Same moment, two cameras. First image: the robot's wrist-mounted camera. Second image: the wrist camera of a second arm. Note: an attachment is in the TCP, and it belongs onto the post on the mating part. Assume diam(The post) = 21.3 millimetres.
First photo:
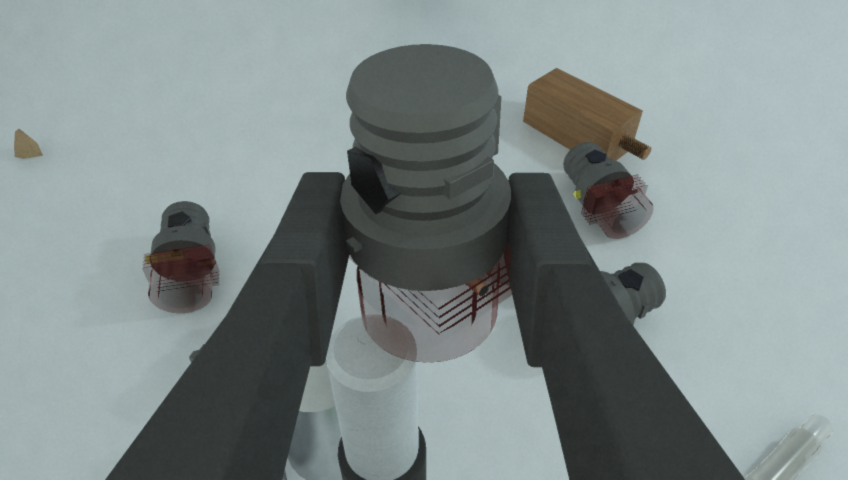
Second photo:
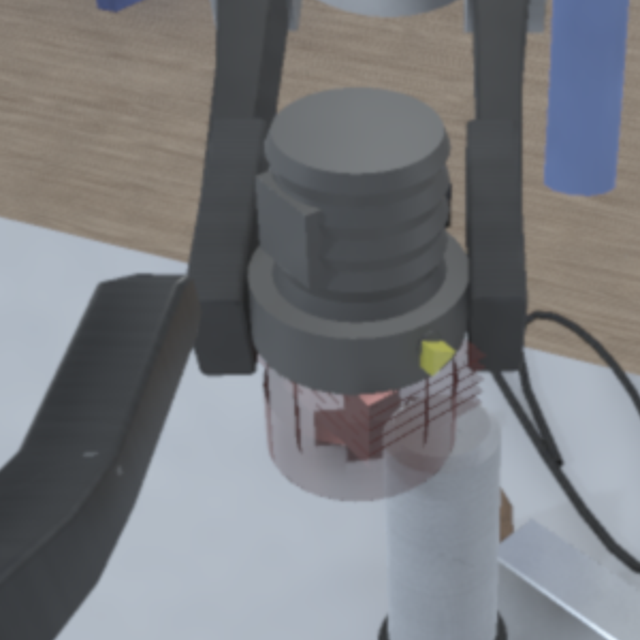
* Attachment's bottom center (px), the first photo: (429, 308)
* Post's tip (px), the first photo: (371, 346)
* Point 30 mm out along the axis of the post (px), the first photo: (361, 261)
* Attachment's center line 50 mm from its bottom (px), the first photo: (423, 124)
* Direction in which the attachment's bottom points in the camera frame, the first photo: [0.03, 0.74, 0.67]
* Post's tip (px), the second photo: (442, 424)
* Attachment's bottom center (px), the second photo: (362, 431)
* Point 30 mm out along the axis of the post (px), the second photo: (442, 282)
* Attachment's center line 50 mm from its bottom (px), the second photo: (359, 184)
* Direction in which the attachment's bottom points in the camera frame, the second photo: [-0.07, 0.84, 0.54]
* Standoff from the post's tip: 5 mm
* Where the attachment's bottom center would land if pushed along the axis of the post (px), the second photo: (363, 453)
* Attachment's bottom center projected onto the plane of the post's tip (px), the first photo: (429, 320)
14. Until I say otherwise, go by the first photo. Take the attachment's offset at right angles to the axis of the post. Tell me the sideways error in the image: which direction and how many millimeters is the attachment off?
Right, 14 mm
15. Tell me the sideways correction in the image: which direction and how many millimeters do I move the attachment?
Left, 14 mm
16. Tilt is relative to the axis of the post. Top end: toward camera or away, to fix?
toward
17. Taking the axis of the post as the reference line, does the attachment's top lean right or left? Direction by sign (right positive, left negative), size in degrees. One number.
-1
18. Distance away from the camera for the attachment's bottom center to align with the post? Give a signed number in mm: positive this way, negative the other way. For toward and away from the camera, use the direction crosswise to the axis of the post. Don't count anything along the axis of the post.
-7
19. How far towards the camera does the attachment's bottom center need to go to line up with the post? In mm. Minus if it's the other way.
7
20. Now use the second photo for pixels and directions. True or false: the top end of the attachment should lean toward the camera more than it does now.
False
